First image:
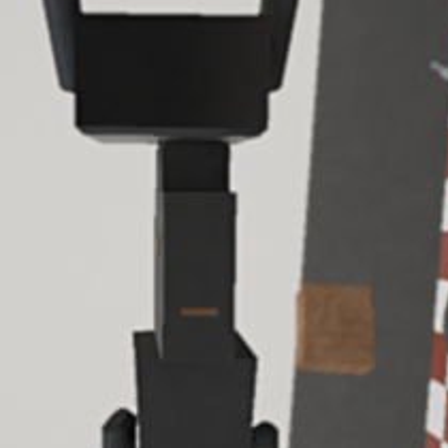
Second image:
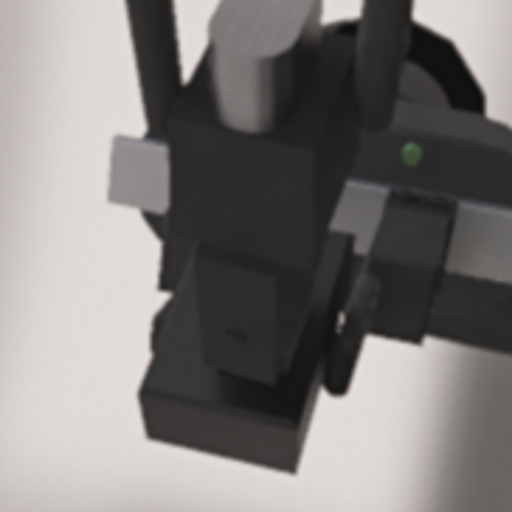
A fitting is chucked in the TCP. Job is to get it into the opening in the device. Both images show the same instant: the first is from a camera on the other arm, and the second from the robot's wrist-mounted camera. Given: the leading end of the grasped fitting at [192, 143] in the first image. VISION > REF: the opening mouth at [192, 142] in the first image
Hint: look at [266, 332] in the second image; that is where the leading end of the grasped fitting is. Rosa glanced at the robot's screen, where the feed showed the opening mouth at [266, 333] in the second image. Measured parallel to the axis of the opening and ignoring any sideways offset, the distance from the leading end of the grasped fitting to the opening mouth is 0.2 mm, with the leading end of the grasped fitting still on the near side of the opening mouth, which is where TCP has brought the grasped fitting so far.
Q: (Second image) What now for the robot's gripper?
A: Twist the fitting 3° counterclockwise, as seen from its back end. Then push it straight in.
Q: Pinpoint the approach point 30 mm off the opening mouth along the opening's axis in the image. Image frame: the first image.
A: [189, 321]
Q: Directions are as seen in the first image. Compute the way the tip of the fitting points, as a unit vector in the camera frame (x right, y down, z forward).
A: [0.01, -0.99, -0.11]
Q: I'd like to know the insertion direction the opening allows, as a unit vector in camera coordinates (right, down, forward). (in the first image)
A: [0.01, -0.99, -0.11]
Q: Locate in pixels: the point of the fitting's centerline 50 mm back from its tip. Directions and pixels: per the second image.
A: [267, 97]
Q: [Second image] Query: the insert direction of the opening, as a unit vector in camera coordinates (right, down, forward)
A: [0.01, 0.56, 0.83]
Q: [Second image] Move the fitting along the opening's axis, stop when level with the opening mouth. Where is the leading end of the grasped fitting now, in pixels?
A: [266, 332]
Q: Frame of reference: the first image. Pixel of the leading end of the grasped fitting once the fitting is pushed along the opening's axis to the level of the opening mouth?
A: [192, 142]
